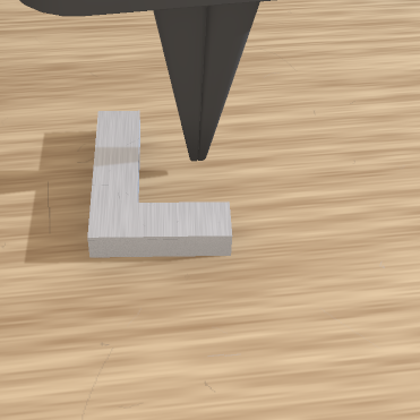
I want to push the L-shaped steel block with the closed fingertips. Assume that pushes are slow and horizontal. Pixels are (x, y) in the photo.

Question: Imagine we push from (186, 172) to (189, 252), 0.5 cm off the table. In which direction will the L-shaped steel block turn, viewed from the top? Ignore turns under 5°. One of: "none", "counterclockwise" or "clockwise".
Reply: clockwise
